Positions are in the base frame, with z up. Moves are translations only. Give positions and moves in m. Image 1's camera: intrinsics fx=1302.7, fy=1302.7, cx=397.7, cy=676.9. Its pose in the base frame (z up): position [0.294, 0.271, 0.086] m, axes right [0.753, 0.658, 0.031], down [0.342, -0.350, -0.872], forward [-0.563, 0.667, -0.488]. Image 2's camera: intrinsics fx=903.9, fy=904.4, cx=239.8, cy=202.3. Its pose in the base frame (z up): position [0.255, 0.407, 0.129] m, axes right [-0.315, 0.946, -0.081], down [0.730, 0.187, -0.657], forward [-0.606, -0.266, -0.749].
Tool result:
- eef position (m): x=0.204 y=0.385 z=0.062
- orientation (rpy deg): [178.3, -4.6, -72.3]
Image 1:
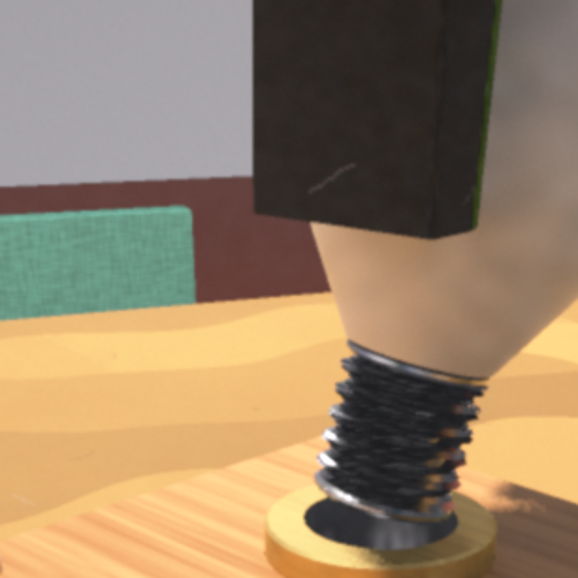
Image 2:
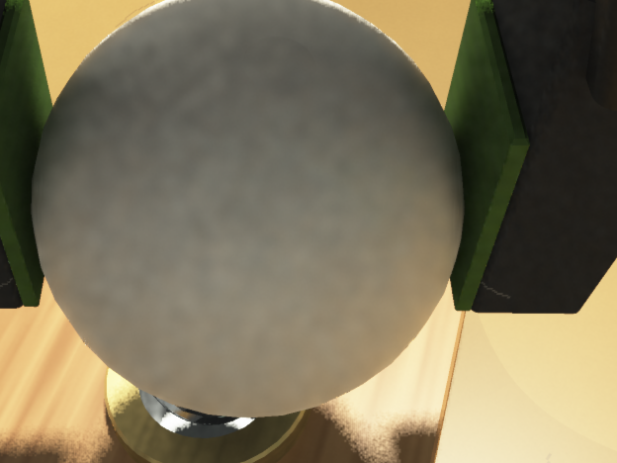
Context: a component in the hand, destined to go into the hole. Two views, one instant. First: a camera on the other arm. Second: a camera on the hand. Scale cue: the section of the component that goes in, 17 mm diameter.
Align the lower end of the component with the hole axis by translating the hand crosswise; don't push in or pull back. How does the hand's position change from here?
x=0.000 y=0.000 z=0.000
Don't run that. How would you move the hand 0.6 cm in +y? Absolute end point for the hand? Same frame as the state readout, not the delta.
x=0.204 y=0.391 z=0.062
